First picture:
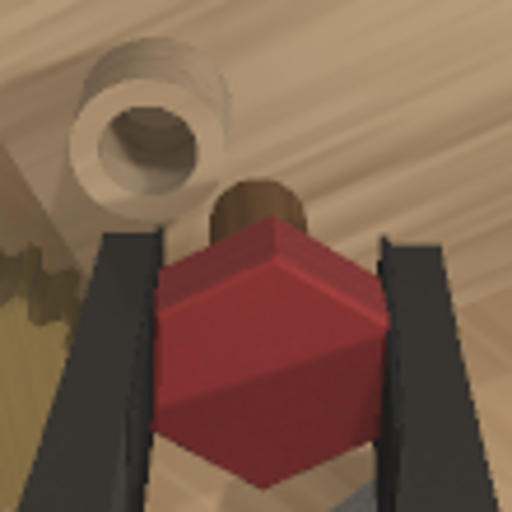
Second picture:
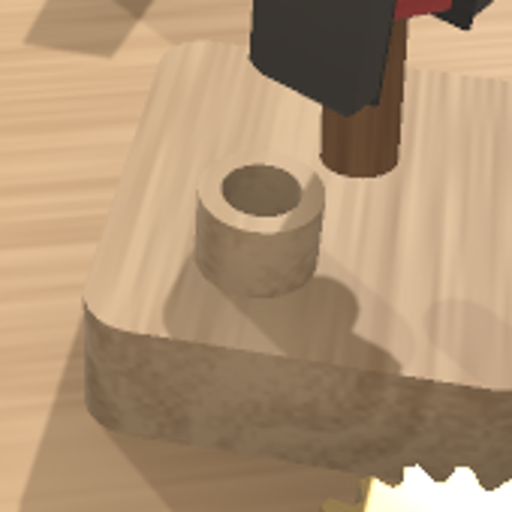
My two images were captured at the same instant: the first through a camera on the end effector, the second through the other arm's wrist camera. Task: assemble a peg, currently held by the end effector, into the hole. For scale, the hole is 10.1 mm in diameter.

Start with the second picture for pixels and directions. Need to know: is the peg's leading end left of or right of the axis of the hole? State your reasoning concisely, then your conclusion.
Tip at (359, 156), hole at (261, 190)
Gap along the axis ≈ 2.1 mm
Pushed straight in, it lands at (357, 169)
Its miss has a component of 92.3 px right
Scale that way ≈ 8.08 px/mm
Offset = 92.3 / 8.08 = 11.4 mm
Answer: right
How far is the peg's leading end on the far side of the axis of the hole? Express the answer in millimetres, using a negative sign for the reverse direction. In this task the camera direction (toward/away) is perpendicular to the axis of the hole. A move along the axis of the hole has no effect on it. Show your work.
The second picture: tip at (359, 156), hole at (261, 190)
The first picture: tip at (258, 223), hole at (148, 151)
Let g be the gap along the axis, d the offset away from the second picture's camera, and s the offset to the right in the second picture
s ≈ 11.4 mm
In the second picture it looks 5.3 mm out along the axis: 0.77 g + 0.64 d - 0.03 s = 5.3
In the first picture it looks 5.3 mm out along the axis: 0.45 g - 0.57 d + 0.69 s = 5.3
Solving: g = 2.2 mm, d = 6.2 mm
Answer: 6.2
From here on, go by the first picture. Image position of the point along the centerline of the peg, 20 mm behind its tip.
(264, 309)
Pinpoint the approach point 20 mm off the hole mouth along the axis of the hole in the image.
(131, 250)
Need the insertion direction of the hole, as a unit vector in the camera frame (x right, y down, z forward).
[0.03, -0.41, 0.91]
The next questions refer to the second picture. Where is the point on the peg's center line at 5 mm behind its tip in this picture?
(361, 122)
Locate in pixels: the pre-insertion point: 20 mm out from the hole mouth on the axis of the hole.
(274, 57)
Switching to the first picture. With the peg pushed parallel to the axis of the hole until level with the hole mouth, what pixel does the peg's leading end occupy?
(258, 213)
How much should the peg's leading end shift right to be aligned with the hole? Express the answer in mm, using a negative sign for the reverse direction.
-11.7
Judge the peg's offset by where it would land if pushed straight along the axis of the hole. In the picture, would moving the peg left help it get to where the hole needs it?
Yes
